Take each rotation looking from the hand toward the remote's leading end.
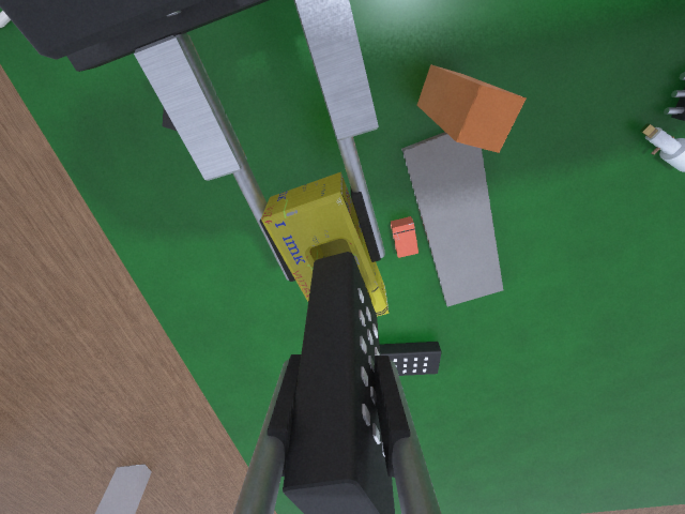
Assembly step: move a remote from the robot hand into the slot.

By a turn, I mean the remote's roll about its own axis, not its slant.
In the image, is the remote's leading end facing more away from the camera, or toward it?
away
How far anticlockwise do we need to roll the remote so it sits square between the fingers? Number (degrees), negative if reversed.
-19.2
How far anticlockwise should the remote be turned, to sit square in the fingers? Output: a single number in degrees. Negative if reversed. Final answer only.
-19.2
